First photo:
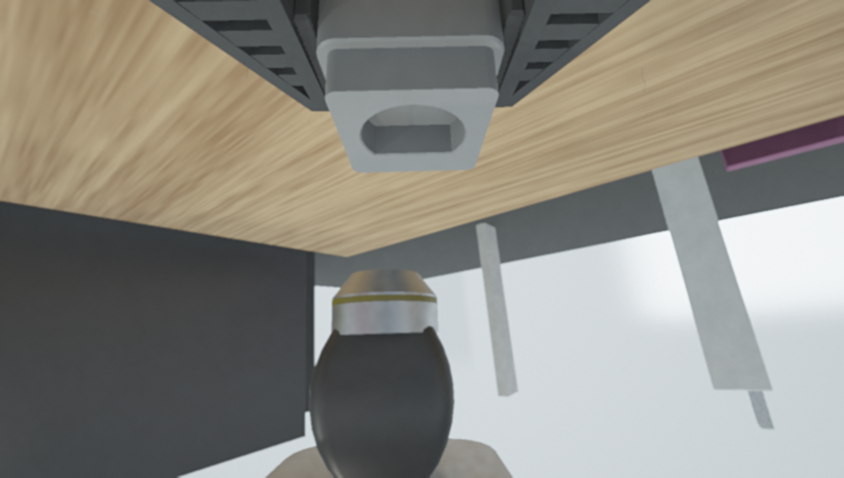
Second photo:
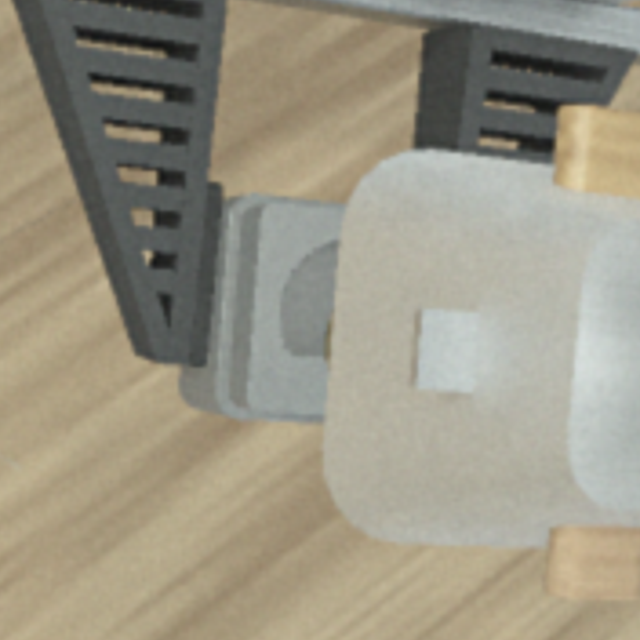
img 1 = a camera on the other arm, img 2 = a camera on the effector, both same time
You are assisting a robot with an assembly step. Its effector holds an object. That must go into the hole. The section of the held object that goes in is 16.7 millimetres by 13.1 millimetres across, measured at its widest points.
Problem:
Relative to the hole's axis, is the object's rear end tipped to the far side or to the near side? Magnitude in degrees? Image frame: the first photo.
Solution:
0 deg
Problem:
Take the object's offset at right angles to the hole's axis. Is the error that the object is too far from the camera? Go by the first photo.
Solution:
Yes
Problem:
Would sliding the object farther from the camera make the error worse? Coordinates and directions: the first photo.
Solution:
Yes
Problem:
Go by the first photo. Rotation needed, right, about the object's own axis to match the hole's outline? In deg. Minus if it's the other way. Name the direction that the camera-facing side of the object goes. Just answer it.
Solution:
0
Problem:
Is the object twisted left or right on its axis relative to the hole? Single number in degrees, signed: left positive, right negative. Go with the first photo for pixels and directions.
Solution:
0
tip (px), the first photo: [385, 275]
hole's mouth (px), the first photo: [413, 138]
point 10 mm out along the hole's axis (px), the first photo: [414, 192]
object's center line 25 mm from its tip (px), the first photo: [385, 445]
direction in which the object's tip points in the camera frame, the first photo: [-0.03, -0.96, 0.27]
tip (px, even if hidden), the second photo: [384, 345]
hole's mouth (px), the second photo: [350, 314]
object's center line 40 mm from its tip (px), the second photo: [573, 361]
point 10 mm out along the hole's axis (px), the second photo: [383, 315]
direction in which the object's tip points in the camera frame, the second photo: [-0.37, -0.09, 0.92]
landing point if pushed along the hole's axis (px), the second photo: [307, 339]
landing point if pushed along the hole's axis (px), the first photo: [384, 149]
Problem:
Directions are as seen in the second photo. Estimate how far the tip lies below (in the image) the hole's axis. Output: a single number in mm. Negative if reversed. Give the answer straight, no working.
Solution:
+3
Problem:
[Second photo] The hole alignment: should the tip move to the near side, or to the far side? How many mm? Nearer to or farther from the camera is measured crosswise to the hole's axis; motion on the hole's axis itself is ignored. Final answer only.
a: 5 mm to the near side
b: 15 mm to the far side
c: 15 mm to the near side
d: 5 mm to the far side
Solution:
d
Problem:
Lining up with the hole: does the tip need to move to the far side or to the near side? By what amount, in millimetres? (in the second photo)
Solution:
far side, 5 mm
